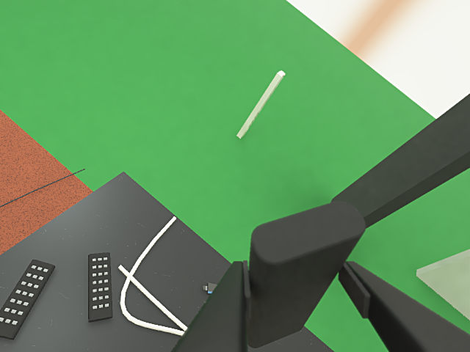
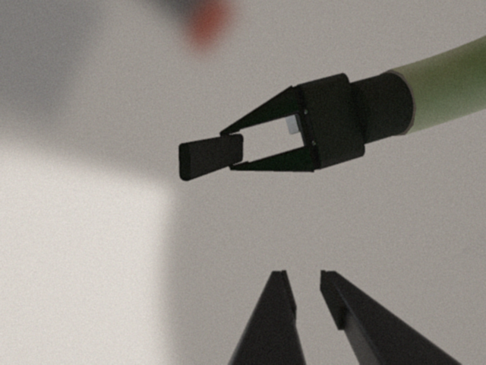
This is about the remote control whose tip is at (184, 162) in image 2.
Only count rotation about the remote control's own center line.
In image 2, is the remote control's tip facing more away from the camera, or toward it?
toward
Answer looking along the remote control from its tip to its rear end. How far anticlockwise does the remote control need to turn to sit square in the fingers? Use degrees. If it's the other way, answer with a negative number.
19
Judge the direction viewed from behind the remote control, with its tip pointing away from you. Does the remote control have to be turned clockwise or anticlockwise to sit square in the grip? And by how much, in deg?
clockwise, 19 deg
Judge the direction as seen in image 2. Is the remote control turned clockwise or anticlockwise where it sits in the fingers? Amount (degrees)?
clockwise, 19 deg
